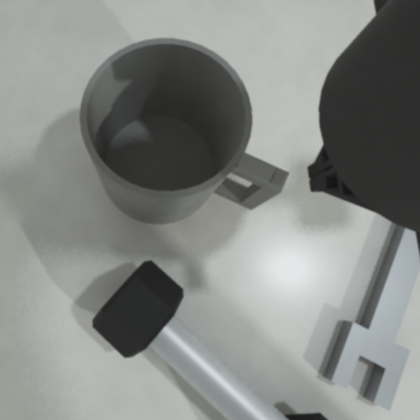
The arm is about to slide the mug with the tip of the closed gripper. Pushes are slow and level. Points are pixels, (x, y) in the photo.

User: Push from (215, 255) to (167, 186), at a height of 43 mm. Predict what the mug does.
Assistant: It slides, and turns clockwise by about 25° (seen from above).
